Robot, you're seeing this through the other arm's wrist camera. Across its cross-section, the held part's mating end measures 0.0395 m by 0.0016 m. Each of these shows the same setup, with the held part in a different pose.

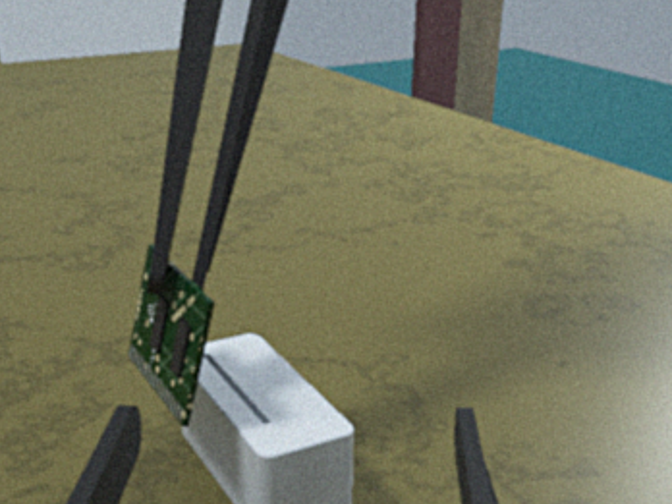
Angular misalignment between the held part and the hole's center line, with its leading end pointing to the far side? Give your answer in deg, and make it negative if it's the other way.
-6
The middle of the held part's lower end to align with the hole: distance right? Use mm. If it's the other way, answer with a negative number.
19.3
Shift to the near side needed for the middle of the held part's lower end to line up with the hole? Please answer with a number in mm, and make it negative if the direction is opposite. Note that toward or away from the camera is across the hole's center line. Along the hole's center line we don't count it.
-4.0
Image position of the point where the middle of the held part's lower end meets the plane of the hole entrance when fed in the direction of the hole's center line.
(157, 400)
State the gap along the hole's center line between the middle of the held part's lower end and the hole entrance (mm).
3.0

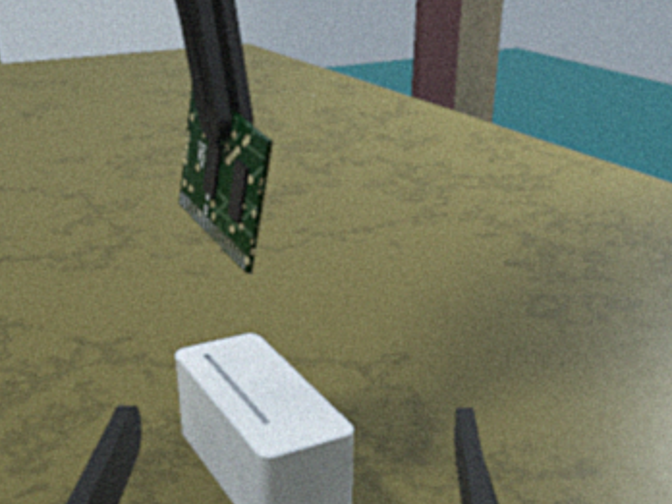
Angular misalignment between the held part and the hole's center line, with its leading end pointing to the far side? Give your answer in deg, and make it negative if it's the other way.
3
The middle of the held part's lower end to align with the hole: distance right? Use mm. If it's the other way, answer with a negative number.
3.1
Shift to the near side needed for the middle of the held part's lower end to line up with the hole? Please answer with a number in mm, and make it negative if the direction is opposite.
6.5
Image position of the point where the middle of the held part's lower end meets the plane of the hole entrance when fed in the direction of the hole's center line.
(221, 374)
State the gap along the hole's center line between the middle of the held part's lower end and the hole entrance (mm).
37.8

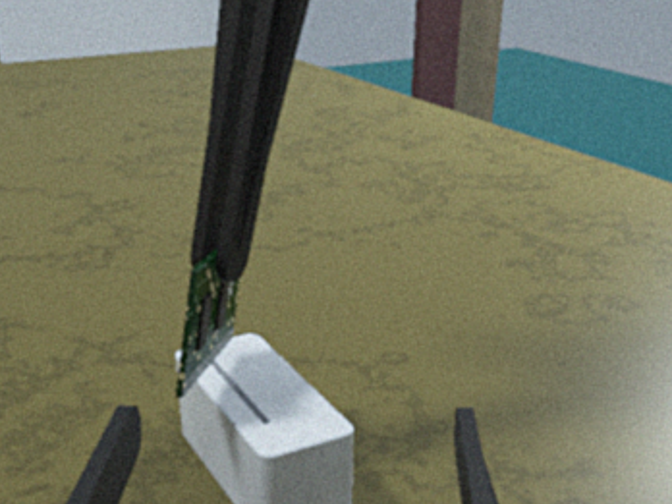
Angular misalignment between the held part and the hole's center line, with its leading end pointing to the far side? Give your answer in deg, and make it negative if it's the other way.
-4
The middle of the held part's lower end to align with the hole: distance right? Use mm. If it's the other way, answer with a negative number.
6.8
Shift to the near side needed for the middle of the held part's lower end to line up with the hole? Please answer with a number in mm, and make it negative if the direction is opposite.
-2.5
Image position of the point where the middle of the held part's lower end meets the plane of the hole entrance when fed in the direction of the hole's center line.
(207, 393)
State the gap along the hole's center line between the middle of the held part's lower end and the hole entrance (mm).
7.7

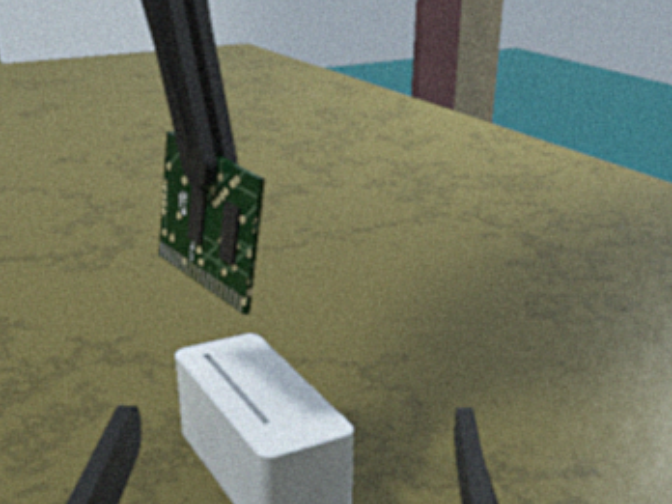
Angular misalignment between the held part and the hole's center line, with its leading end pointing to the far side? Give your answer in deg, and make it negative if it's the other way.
-3
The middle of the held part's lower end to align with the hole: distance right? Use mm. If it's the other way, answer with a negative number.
6.4
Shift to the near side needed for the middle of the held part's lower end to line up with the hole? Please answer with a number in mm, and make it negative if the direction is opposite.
-1.4
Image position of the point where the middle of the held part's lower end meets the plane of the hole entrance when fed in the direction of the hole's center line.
(209, 390)
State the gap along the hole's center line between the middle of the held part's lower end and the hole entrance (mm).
29.4

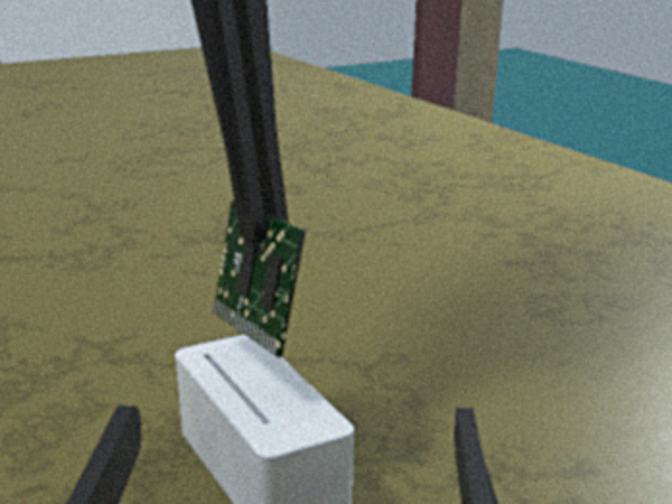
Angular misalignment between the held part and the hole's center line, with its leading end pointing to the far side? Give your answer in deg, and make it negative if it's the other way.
-13
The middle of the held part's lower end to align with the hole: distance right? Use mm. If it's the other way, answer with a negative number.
-3.4
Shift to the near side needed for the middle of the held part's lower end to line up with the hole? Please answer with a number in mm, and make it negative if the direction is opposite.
6.5
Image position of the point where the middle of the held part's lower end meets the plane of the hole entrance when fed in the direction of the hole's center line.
(247, 373)
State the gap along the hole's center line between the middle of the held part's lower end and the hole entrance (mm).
11.5

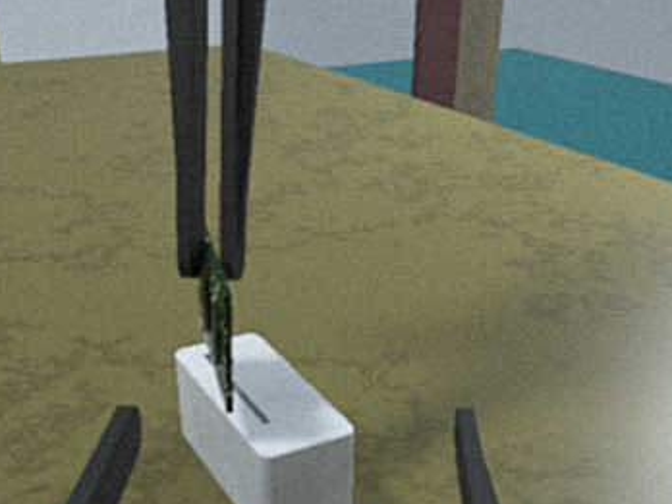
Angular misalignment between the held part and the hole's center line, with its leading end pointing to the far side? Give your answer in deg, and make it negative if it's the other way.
6
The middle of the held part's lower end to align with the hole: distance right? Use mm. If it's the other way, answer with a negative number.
4.4
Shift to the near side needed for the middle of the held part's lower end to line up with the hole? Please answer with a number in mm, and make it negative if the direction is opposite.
-6.8
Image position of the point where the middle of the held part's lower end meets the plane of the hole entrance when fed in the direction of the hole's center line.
(217, 401)
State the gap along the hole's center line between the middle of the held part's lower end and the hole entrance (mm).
10.1

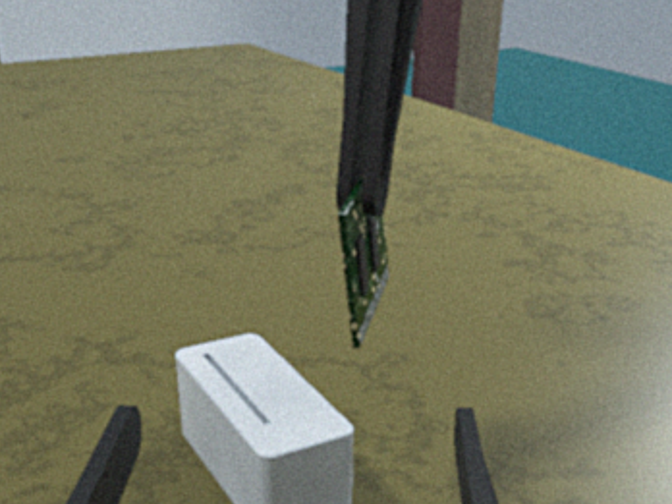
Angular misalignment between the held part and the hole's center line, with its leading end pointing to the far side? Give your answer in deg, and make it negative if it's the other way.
-1
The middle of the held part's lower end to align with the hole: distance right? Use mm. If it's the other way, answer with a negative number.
-34.0
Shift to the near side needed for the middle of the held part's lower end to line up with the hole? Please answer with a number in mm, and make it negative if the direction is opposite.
-7.6
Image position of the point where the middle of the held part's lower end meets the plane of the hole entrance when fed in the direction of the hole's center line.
(369, 400)
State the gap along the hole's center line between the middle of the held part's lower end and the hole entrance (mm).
24.8
